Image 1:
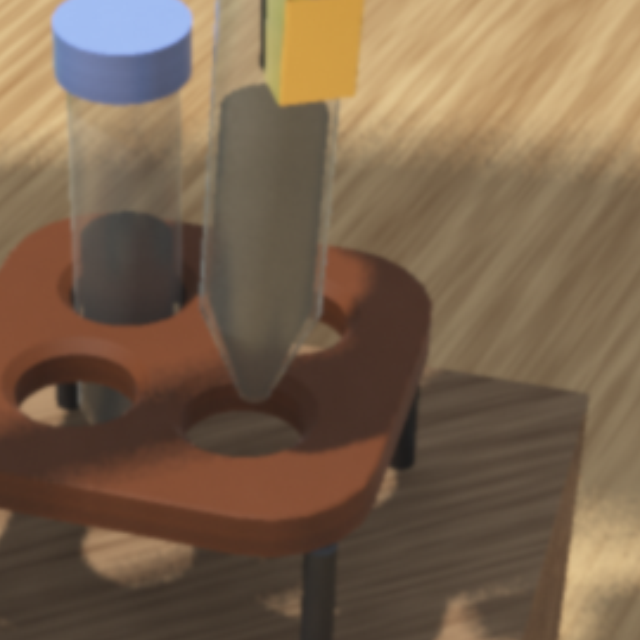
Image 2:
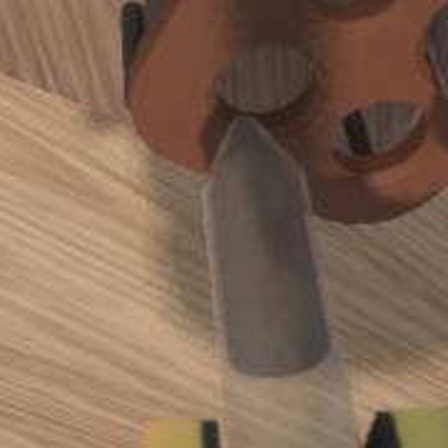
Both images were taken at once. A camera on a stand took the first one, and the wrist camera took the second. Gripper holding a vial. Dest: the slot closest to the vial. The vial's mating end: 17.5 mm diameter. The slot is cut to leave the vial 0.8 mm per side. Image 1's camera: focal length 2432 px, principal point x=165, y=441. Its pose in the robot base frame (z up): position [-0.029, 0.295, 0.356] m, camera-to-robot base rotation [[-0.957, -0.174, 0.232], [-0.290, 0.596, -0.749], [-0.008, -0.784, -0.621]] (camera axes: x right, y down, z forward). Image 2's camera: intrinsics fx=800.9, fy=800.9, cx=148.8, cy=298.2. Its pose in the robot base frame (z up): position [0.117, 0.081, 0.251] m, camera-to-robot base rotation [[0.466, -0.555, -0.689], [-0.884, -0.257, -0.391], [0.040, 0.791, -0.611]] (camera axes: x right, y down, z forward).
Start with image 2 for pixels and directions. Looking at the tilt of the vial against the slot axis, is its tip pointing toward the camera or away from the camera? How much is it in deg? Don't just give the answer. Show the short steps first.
If it were straight, the vial would be seen about 41° from end-on
It's seen about 44° from end-on
Its rear end leans 44 - 41 = 3° away from the camera, so its tip points toward the camera
=> Toward, 3°

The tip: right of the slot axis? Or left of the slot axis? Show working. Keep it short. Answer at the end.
Tip at x=243, y=124, slot at x=268, y=97
Gap along the axis ≈ 7.1 mm
Pushed straight in, it lands at x=238, y=99
Its miss has a component of 29.1 px left
Scale that way ≈ 5.48 px/mm
Offset = 29.1 / 5.48 = 5.3 mm
=> Left

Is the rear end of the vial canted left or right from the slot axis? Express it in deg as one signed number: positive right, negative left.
-1
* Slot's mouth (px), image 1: x=243, y=410
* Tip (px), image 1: x=253, y=393
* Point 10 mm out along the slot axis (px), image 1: x=244, y=357
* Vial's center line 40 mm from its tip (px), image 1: x=271, y=161
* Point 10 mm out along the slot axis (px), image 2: x=275, y=133
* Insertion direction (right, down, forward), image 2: [-0.04, -0.79, 0.61]
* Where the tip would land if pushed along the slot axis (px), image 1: x=253, y=431
